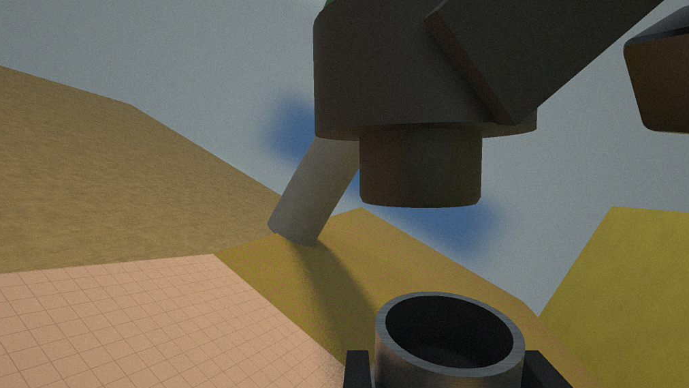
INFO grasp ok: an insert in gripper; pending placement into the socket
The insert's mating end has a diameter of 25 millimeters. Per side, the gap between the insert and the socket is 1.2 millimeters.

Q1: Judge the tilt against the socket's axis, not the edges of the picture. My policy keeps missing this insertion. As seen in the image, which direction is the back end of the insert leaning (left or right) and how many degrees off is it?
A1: Left, 2 degrees
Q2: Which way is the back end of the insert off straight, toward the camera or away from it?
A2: Away from the camera, by 7°.
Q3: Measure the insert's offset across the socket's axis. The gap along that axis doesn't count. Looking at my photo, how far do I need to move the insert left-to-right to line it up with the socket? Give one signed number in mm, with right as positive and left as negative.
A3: +7.5 mm
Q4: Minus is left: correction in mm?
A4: 7.5 mm
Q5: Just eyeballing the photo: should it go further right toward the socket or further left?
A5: It should go further right.
